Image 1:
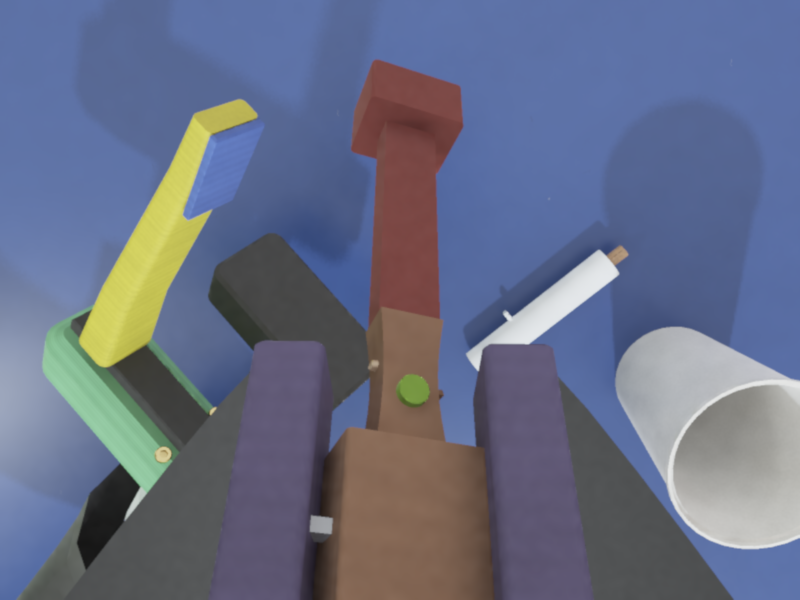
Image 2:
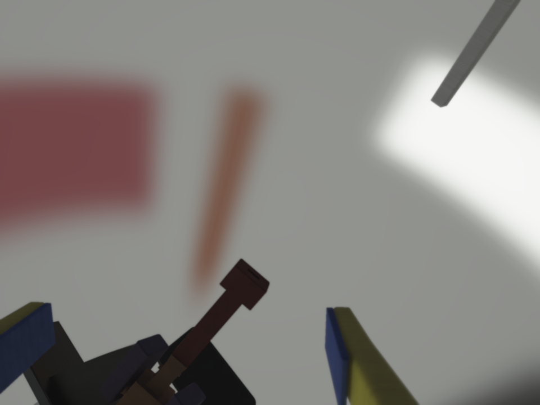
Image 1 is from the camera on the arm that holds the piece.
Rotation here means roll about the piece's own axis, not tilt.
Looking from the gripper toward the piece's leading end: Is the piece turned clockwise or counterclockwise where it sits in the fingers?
Clockwise
